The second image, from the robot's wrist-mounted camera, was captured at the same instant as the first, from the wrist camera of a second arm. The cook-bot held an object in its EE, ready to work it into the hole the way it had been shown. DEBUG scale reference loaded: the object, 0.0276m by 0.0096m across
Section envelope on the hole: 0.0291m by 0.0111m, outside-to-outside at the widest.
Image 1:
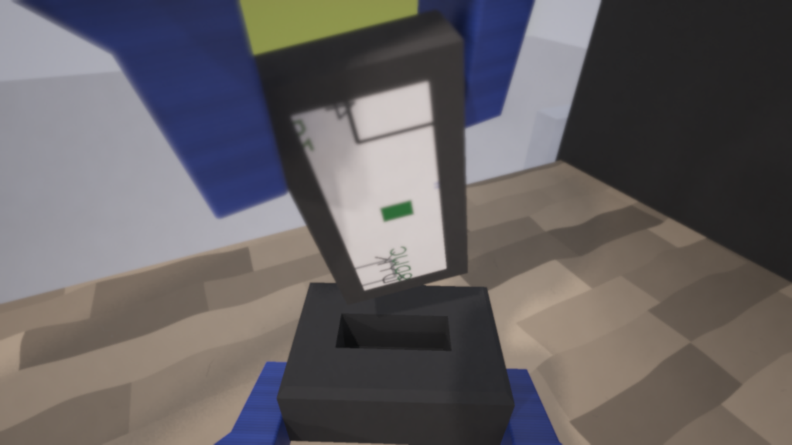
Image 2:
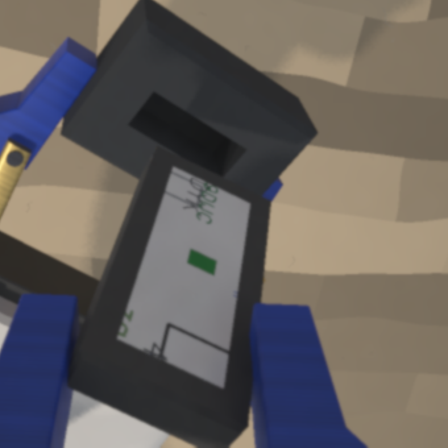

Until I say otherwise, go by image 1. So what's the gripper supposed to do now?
Tilt the object's tail end 9° right and 14° farther from the camera, pivoting on its leading end. Roll it 12° clockwise, as seen from its tail end. Move the object 2.0 mm left and 0.6 mm closer to the camera. Then guide it straight in.
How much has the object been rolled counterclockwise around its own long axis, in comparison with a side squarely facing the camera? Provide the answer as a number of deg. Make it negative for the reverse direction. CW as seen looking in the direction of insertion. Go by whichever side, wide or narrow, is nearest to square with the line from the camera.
1
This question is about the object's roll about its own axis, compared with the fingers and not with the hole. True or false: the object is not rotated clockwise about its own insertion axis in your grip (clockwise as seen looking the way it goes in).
False
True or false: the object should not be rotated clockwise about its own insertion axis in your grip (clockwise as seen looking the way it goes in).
True
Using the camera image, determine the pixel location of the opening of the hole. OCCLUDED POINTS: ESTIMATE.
(393, 331)
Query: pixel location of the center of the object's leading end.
(403, 273)
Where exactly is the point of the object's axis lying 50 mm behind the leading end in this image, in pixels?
(351, 68)
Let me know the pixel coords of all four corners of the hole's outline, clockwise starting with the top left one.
(341, 313), (447, 316), (451, 351), (335, 347)
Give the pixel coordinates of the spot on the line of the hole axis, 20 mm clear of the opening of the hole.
(394, 275)
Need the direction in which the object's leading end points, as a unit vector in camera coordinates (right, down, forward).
[0.15, 0.65, 0.75]
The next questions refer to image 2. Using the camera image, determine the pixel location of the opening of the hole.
(188, 137)
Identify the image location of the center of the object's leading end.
(205, 185)
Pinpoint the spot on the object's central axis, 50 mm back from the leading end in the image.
(155, 390)
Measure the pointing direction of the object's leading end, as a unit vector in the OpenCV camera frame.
[0.20, -0.47, 0.86]
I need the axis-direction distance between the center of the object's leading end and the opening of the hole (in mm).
20.1 mm
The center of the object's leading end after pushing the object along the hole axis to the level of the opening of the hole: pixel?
(196, 139)
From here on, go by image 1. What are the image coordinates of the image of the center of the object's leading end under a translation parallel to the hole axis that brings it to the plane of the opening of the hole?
(401, 329)
